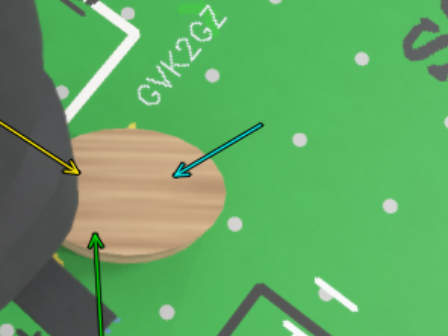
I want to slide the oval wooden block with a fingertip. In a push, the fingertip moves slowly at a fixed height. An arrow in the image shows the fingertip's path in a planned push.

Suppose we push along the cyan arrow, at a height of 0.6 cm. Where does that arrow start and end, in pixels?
From (261, 124) to (175, 175)

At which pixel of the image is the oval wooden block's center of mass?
(126, 199)

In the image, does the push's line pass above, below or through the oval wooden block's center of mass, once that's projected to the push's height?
Through it

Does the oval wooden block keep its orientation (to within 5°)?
Yes
